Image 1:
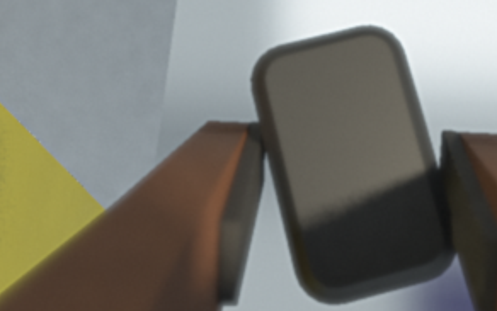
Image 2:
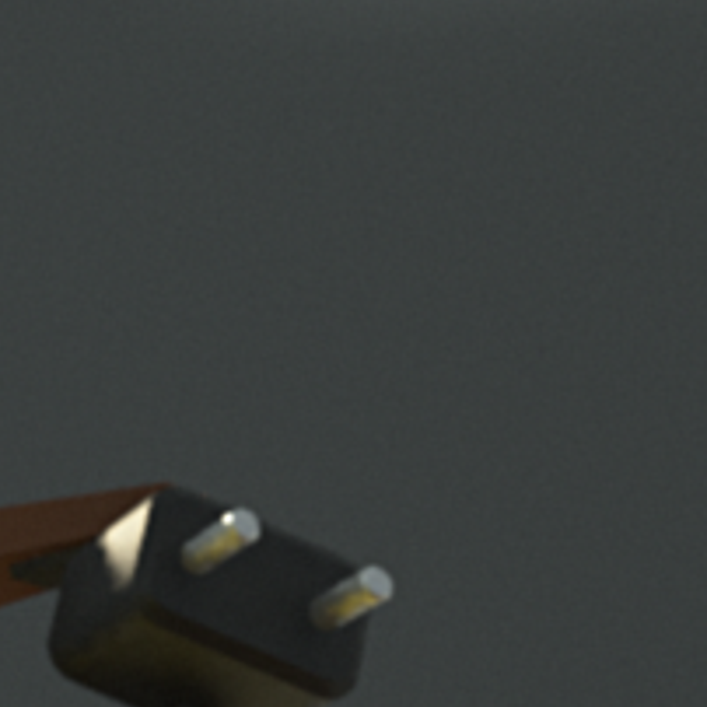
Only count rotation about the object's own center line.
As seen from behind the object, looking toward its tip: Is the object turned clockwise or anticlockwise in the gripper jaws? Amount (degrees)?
Anticlockwise, 17°

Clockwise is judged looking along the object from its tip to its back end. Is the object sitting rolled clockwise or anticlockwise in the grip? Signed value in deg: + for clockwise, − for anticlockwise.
17

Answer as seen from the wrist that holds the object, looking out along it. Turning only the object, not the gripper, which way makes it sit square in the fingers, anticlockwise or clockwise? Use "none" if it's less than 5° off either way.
Clockwise
